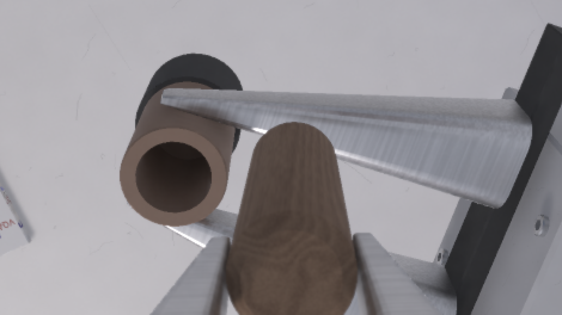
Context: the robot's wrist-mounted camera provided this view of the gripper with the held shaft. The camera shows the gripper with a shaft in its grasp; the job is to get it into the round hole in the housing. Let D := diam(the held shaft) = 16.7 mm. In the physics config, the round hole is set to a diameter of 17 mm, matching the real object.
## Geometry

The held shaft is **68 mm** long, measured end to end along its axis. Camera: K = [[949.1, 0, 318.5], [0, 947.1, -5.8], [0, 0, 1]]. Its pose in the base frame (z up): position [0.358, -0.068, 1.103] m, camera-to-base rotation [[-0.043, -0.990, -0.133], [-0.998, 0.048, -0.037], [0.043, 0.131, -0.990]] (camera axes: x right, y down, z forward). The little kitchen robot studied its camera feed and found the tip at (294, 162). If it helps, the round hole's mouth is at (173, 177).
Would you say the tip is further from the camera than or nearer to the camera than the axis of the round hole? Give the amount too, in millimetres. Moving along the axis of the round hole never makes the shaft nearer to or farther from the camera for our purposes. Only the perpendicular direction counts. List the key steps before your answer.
Tip at (294, 162), round hole at (173, 177)
Gap along the axis ≈ 24.7 mm
Pushed straight in, it lands at (292, 119)
Its miss has a component of 72.6 px nearer to the camera
Scale that way ≈ 4.24 px/mm
Offset = 72.6 / 4.24 = 17.1 mm
Answer: 17.1 mm nearer

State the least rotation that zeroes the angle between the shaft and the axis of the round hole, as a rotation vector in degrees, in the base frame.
[0, -10, 0]

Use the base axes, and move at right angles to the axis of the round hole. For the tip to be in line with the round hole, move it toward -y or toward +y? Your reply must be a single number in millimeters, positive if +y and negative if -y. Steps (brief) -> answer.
Move to the right ≈ -24.4 mm, along [-0.19, -0.98, -0.01]
Move further from the camera ≈ 17.1 mm, along [-0.98, 0.19, -0.08]
y: -24.4 × -0.98 + 17.1 × 0.19 = 27.2 mm
Answer: +27.2

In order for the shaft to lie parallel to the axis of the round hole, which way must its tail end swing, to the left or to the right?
Right

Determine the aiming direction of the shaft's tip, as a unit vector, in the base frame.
[-0.09, -0.02, -1.00]

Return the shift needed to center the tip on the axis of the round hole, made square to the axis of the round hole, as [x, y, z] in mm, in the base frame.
[-12.2, 27.1, -1.3]

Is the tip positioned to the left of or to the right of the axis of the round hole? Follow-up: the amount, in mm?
24.4 mm right

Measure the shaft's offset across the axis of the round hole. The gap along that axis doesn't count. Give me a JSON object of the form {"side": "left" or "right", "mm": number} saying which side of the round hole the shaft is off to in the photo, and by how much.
{"side": "right", "mm": 24.4}

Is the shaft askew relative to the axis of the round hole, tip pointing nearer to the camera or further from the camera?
Further

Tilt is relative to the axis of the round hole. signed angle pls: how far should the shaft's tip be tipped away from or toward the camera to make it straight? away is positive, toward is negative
-10°

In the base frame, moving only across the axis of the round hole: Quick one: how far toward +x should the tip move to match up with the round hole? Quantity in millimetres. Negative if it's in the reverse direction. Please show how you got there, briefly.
Move to the right ≈ -24.4 mm, along [-0.19, -0.98, -0.01]
Move further from the camera ≈ 17.1 mm, along [-0.98, 0.19, -0.08]
x: -24.4 × -0.19 + 17.1 × -0.98 = -12.1 mm
Answer: -12.1

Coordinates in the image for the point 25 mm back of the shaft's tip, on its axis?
(293, 194)

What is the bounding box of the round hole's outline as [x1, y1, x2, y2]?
[135, 141, 211, 212]

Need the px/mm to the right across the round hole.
4.5

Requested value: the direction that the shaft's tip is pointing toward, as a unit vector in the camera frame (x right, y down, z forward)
[-0.02, -0.04, 1.00]

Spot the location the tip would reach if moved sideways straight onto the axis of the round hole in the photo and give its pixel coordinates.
(159, 227)
